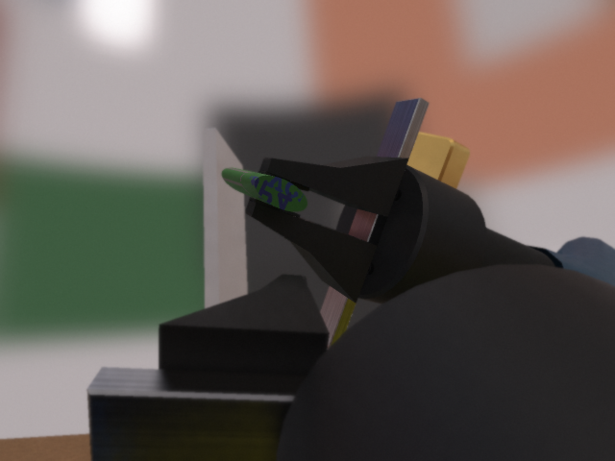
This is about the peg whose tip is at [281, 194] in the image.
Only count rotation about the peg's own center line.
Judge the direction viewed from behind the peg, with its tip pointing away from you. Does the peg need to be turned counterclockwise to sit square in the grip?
no
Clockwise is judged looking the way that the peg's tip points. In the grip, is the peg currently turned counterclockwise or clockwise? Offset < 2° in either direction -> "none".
counterclockwise
